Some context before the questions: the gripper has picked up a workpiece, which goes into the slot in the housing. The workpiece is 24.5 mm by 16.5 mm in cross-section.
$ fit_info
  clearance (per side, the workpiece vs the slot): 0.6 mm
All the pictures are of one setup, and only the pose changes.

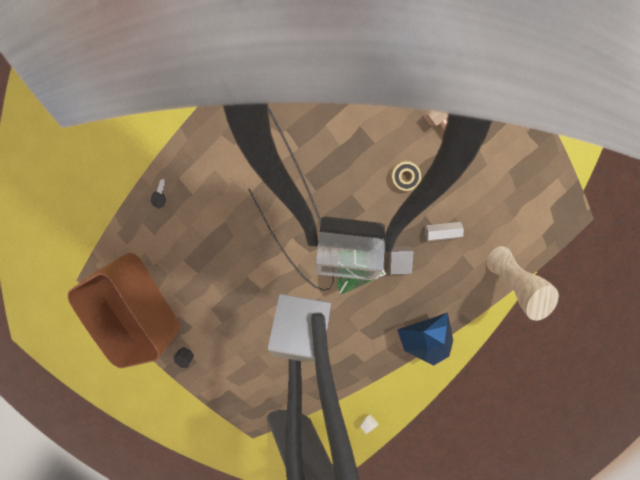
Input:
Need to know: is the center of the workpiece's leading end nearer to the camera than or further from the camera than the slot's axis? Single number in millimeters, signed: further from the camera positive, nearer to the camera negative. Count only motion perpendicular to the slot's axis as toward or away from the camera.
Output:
2.1

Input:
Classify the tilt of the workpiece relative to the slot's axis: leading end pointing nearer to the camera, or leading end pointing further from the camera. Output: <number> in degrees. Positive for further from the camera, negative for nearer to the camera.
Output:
12

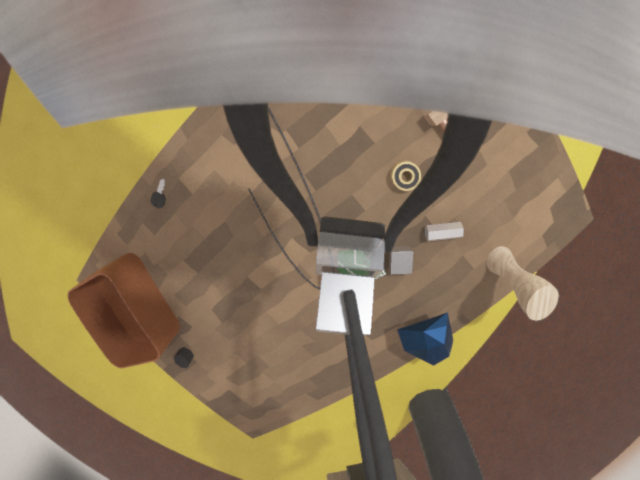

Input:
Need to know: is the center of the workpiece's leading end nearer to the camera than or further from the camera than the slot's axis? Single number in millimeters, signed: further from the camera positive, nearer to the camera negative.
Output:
0.0

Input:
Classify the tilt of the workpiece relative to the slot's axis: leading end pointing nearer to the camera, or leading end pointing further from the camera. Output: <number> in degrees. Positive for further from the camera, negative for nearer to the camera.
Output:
0

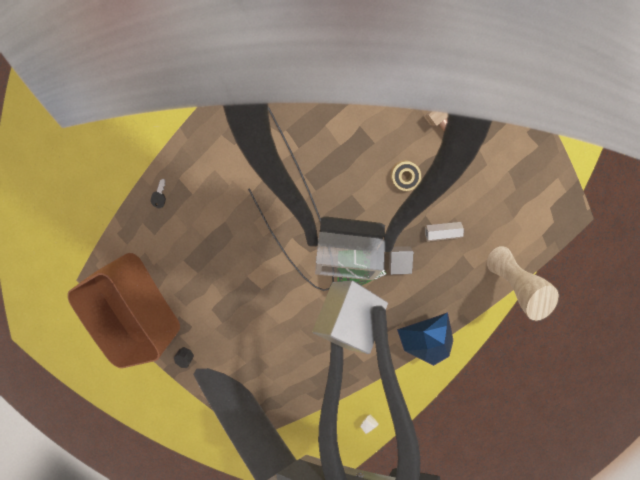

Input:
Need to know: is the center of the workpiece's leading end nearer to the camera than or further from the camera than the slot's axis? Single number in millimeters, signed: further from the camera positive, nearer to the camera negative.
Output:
0.9

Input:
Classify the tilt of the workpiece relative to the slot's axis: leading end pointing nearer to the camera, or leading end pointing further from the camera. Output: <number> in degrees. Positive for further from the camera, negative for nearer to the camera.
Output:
7

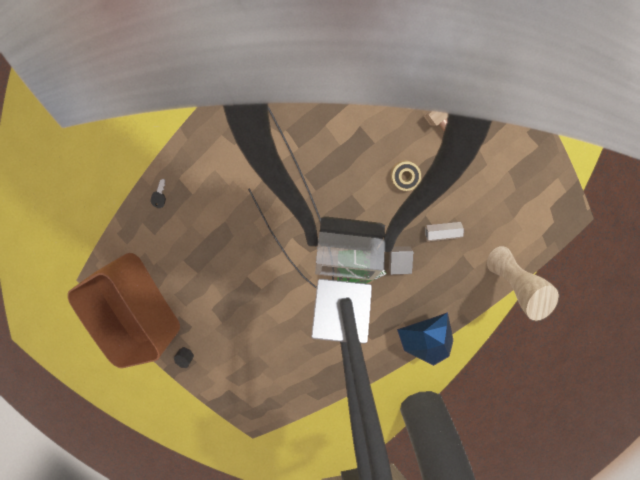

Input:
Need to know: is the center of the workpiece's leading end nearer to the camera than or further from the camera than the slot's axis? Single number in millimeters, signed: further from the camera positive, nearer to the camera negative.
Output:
-2.0

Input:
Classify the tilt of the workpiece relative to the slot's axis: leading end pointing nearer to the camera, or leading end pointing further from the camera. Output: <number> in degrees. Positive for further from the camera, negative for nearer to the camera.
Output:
0

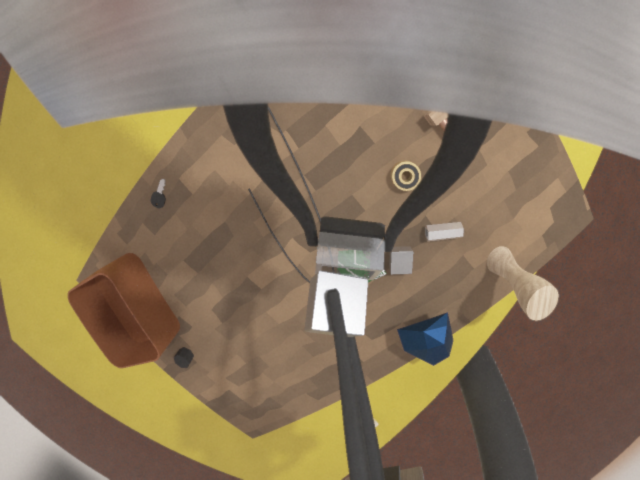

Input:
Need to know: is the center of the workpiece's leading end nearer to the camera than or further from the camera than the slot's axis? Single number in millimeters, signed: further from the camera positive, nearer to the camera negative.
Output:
-0.3

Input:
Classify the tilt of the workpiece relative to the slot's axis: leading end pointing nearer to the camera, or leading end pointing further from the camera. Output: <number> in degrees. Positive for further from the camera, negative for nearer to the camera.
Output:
3

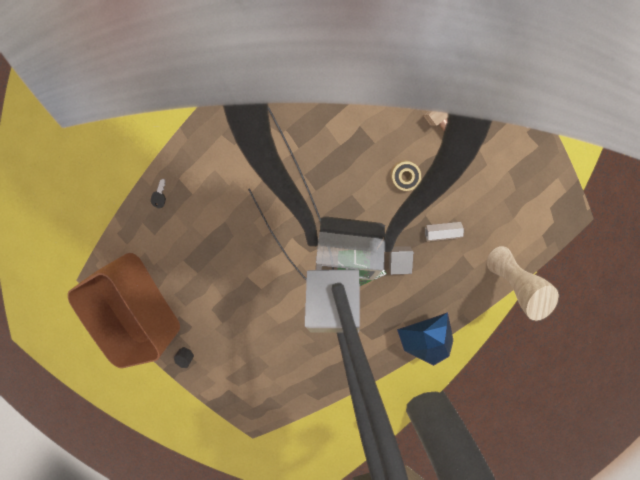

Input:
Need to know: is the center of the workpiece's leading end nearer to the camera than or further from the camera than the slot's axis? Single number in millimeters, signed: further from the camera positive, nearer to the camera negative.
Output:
-0.7

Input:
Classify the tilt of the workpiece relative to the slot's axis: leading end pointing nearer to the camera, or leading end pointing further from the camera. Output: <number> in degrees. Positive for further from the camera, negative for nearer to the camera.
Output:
6

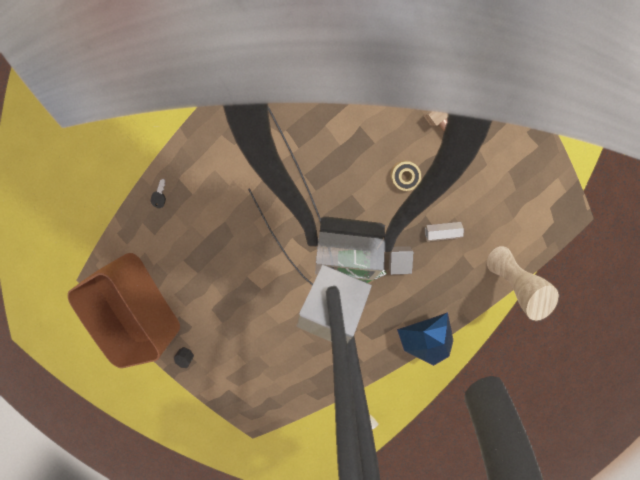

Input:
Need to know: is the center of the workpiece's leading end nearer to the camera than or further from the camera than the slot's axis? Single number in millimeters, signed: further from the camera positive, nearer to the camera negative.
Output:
-4.0

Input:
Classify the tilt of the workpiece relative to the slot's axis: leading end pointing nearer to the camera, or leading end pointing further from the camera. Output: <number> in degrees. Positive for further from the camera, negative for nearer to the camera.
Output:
19

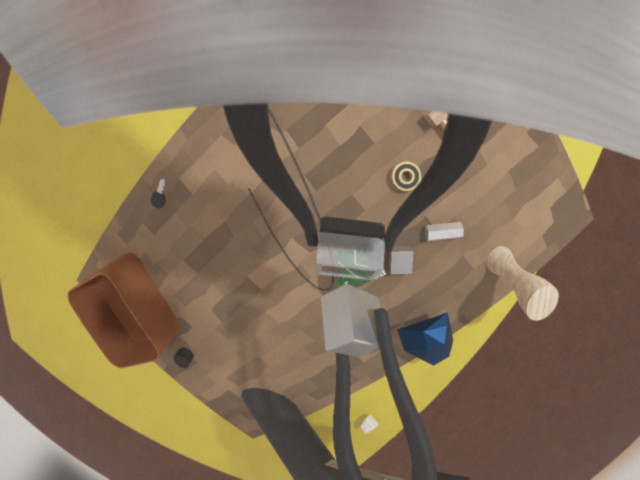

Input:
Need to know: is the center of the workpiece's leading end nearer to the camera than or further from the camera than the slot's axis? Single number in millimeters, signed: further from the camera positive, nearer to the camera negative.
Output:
0.3

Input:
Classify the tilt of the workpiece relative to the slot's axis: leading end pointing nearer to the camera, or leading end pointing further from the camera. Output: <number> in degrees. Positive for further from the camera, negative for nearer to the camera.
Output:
18
